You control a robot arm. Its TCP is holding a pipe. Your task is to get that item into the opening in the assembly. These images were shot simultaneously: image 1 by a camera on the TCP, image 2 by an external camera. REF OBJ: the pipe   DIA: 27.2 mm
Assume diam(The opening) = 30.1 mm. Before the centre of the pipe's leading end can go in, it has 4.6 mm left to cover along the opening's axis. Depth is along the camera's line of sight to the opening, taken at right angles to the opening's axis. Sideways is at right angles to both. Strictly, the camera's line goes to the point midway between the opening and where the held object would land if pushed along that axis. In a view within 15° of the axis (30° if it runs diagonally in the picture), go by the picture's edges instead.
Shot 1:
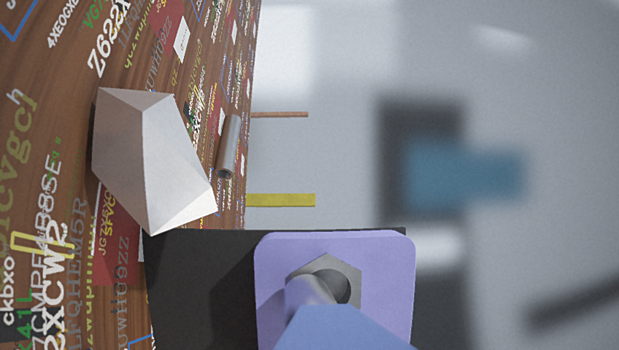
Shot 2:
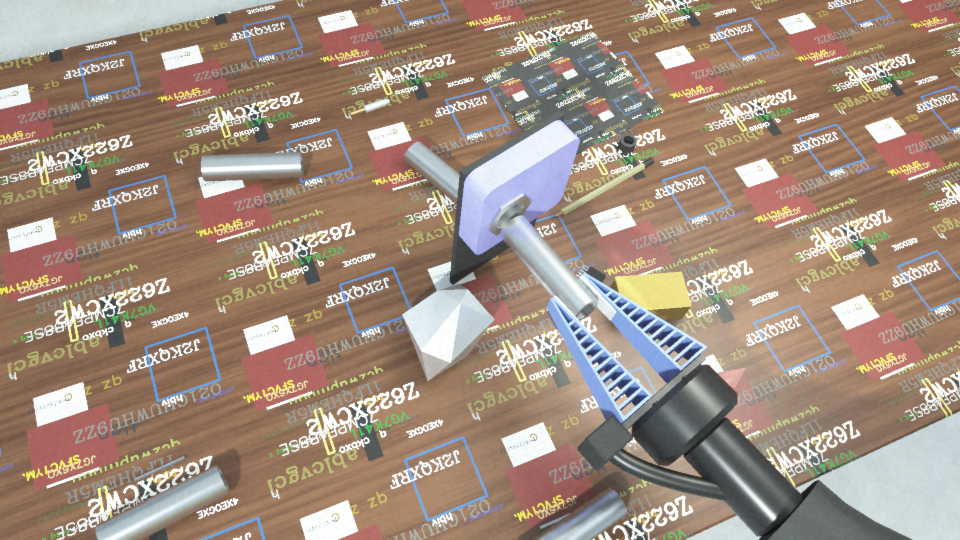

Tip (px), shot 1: (306,296)
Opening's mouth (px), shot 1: (326,292)
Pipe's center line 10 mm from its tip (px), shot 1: (307,301)
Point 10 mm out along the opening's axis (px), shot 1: (328,297)
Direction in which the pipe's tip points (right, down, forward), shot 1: [-0.09, 0.09, 0.99]
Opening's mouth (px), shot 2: (510,216)
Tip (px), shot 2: (512,227)
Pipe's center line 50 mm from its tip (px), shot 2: (547,267)
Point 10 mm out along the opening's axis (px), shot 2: (517,224)
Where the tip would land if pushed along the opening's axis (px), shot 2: (509,223)
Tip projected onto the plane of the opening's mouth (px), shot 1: (305,293)

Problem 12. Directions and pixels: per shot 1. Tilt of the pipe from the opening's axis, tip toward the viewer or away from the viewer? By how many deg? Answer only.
Away, 3°

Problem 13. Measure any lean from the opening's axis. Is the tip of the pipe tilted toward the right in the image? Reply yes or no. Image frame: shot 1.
no

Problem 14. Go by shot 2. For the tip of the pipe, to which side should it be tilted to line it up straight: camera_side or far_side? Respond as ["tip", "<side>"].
["tip", "camera_side"]

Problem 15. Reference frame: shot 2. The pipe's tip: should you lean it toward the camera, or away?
toward
